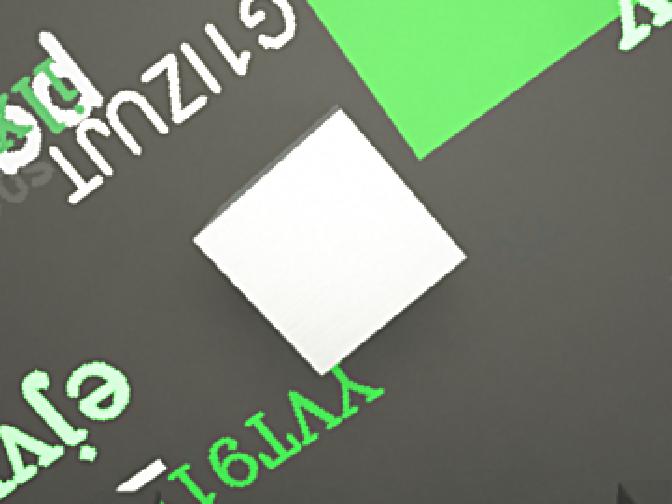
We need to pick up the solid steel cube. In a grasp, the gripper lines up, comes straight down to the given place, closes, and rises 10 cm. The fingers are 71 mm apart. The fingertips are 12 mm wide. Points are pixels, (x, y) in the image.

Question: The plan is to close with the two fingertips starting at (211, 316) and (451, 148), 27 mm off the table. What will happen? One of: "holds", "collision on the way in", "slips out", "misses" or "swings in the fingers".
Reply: holds
